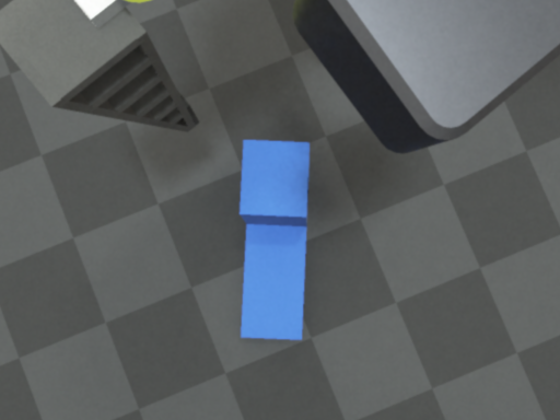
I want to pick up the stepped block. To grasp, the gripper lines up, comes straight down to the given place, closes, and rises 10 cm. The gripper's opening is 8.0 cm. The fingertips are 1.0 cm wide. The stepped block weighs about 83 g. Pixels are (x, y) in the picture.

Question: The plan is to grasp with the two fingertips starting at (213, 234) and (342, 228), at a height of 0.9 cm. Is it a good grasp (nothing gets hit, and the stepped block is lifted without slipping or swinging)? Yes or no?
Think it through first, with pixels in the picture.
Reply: Way in: clear.
The fingers overlap it by 3.5 cm from their tips.
Width at the pads: 3.6 cm
Once gripped, the pads press on it about 25° from head-on.
Weight: about 83 g
Center of mass: (276, 212), 0.8 cm horizontally from the middle of where it's gripped
The pads can hold that.
Answer: Yes
